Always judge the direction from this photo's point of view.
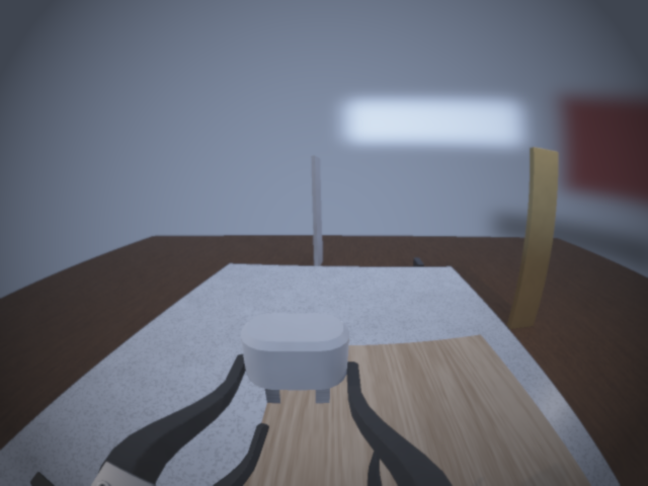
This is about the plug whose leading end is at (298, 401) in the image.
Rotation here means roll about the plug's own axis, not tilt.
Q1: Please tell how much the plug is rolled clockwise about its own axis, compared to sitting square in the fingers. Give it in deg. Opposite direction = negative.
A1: -6
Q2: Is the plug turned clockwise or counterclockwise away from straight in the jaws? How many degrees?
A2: Counterclockwise, 6 degrees
